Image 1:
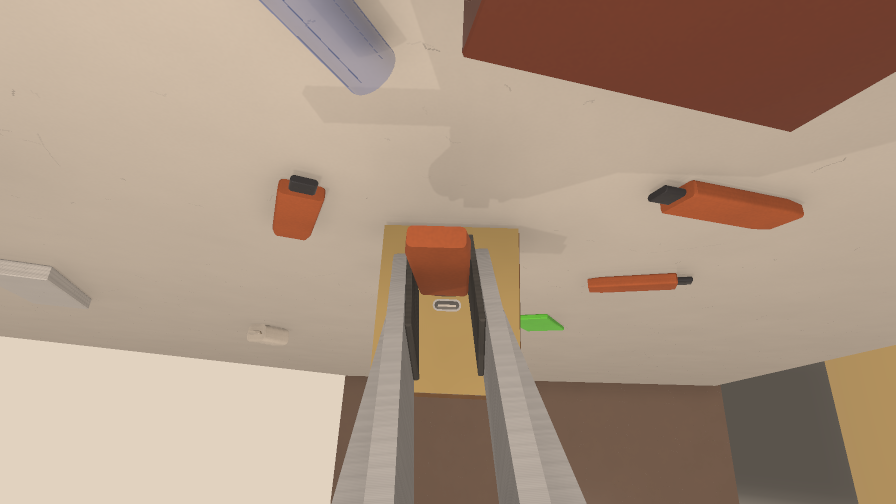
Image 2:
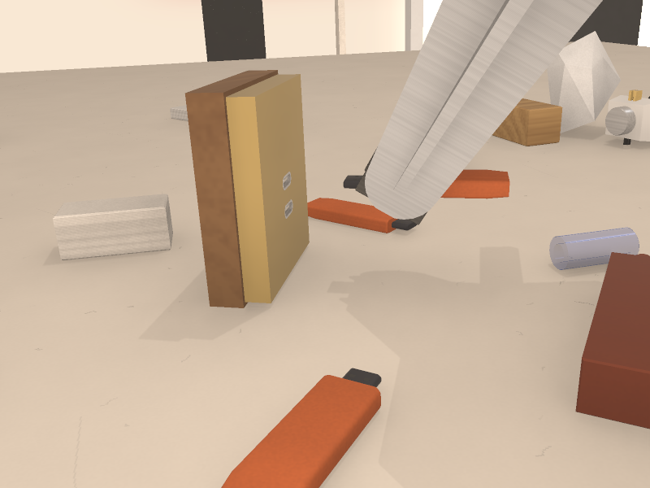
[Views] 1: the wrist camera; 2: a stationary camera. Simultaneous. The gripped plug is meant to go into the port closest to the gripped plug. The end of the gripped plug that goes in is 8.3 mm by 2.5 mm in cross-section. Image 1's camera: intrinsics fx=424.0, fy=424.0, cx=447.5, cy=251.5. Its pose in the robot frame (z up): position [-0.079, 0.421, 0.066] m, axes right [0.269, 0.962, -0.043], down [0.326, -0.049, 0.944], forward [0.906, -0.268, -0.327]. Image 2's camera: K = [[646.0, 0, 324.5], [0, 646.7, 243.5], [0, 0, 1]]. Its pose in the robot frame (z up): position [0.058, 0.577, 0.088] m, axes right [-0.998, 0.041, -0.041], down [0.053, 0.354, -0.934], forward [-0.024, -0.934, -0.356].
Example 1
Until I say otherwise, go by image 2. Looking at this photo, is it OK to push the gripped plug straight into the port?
Yes. It's lined up and straight, so slide it straight in.

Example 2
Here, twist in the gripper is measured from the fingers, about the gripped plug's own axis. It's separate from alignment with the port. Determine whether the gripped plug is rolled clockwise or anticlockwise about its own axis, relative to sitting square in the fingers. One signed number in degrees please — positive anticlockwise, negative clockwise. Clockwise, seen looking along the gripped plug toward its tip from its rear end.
-6

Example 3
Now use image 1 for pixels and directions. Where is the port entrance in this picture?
(446, 305)

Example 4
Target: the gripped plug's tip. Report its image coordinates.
(445, 292)

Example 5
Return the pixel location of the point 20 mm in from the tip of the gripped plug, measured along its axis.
(442, 275)

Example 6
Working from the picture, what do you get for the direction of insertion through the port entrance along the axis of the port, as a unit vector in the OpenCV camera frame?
[0.03, 0.33, 0.94]

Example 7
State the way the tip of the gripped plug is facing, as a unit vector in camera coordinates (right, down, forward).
[0.03, 0.33, 0.94]

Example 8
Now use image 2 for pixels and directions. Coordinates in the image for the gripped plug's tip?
(345, 181)

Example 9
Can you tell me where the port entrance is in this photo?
(286, 180)

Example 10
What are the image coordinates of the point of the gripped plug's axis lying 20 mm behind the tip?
(410, 182)

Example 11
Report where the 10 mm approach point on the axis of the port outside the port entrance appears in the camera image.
(317, 181)

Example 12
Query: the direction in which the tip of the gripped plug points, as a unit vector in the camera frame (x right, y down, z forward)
[-0.98, -0.03, 0.20]

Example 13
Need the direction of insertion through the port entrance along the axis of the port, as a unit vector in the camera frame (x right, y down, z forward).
[-0.98, -0.03, 0.20]

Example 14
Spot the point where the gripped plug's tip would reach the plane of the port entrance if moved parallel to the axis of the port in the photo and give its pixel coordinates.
(286, 180)

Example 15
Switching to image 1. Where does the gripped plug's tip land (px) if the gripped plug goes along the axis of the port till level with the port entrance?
(446, 305)
